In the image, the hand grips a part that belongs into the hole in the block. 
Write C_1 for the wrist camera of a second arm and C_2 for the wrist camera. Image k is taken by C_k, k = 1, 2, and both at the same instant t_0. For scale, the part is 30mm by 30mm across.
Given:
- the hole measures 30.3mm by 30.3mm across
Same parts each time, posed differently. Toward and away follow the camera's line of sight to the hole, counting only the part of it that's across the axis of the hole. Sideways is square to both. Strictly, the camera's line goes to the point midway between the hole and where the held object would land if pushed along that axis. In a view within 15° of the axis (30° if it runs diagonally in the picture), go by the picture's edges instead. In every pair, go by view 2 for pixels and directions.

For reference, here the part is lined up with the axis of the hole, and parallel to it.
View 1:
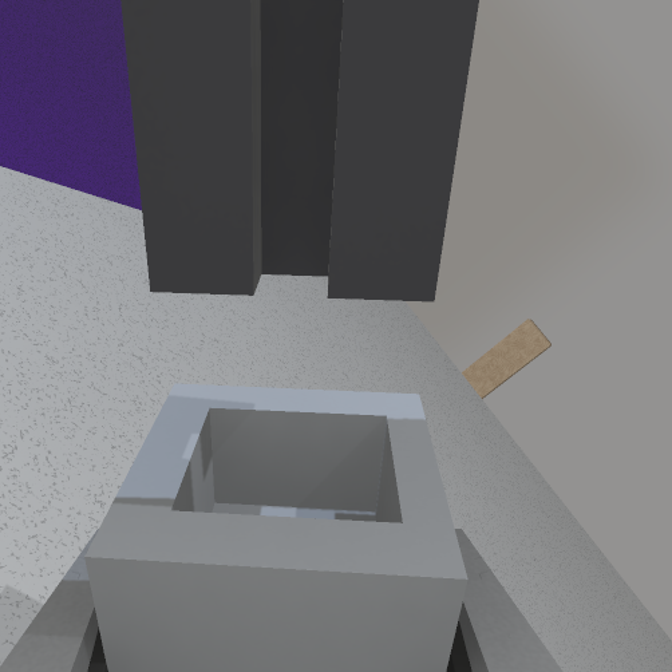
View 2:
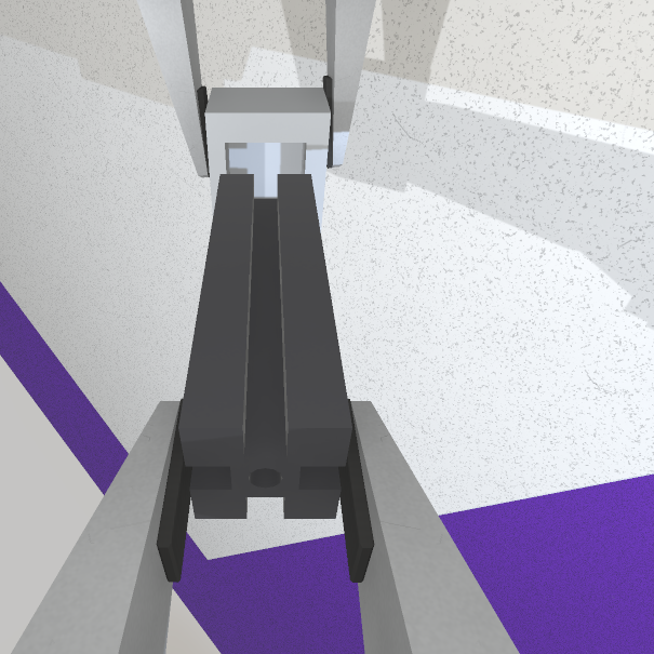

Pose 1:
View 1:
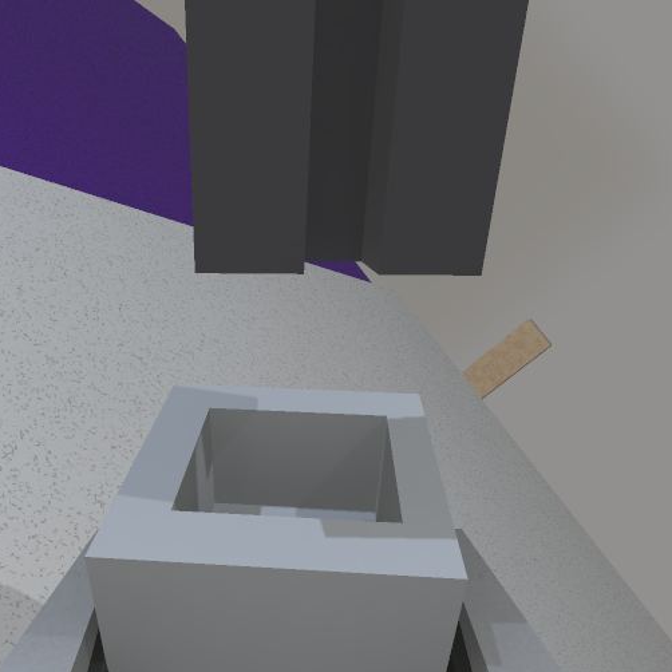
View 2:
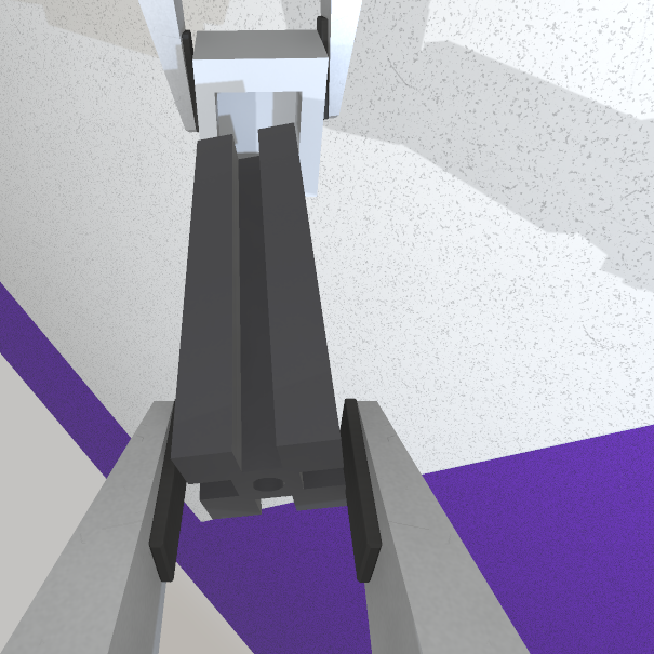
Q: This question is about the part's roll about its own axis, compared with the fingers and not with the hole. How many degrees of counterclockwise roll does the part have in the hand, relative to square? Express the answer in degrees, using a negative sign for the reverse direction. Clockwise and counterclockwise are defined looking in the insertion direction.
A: 10

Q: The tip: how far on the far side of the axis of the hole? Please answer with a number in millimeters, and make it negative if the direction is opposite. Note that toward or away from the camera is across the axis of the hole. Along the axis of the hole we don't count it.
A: -0.2

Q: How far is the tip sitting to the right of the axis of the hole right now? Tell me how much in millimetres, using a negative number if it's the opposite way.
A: -2.6
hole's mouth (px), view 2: (258, 136)

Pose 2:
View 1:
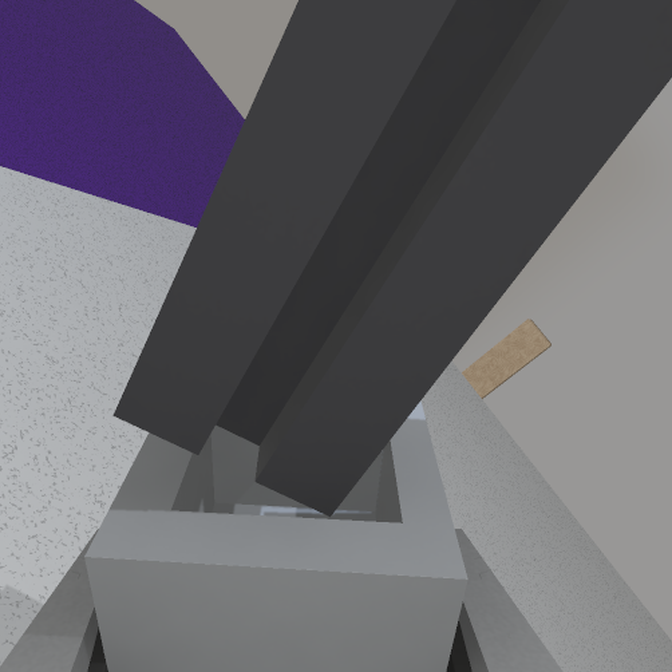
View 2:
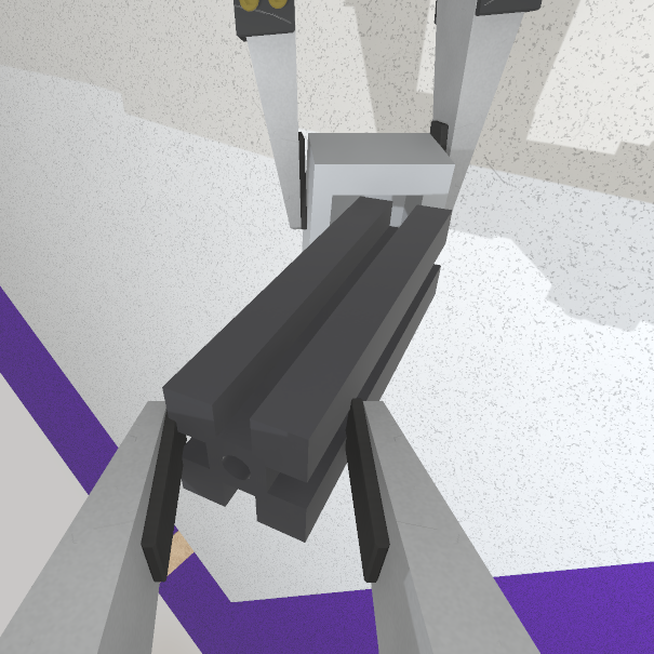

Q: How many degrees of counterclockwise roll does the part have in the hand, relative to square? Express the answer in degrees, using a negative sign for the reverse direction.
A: 2

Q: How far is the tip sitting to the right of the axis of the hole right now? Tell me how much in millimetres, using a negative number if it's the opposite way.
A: 7.3
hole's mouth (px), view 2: (371, 237)
